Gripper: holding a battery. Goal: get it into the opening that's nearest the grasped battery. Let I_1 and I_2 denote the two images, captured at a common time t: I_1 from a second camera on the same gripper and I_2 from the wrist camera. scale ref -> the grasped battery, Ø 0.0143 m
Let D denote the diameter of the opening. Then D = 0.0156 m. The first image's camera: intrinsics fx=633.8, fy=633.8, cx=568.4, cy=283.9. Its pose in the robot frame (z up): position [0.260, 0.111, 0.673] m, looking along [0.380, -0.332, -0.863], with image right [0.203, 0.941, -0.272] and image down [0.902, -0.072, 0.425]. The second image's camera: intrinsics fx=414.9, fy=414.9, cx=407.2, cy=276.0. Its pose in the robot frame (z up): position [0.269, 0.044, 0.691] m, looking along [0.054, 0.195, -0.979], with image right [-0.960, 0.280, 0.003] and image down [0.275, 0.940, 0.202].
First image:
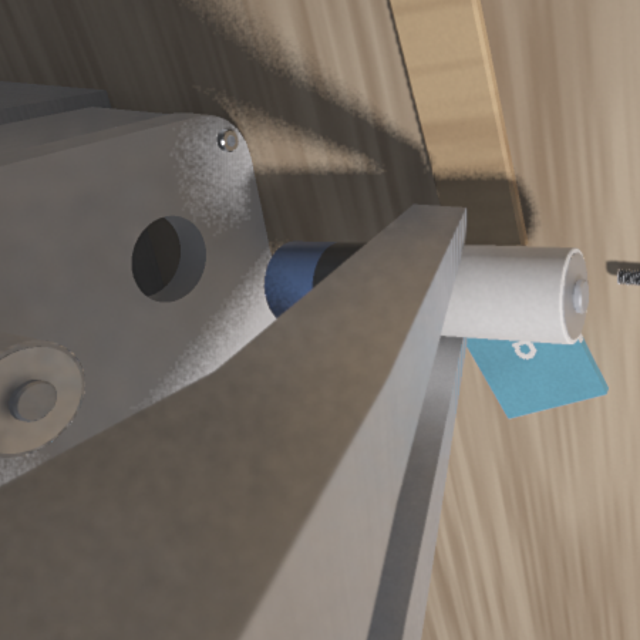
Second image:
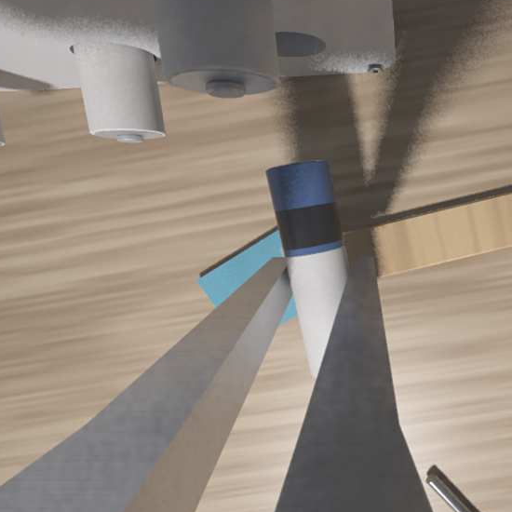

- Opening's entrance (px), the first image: (171, 259)
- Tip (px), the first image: (293, 283)
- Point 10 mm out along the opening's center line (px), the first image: (218, 266)
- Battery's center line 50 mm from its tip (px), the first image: (576, 296)
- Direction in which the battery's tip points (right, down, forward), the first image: [-0.96, -0.04, 0.28]
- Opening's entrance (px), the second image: (289, 45)
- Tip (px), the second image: (297, 165)
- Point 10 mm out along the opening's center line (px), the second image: (294, 95)
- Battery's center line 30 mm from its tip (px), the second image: (323, 291)
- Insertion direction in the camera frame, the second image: [-0.05, -0.98, -0.20]
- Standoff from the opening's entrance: 24.9 mm
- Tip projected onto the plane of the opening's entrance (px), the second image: (285, 46)
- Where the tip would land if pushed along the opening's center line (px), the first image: (173, 263)
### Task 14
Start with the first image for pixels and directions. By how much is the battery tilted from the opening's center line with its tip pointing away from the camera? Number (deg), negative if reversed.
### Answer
3.4
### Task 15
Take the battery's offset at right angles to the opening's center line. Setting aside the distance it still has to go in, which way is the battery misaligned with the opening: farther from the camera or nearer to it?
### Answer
Farther
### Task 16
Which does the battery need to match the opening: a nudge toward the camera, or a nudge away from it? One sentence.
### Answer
It needs a nudge toward the camera.
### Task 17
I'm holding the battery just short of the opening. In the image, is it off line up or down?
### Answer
down
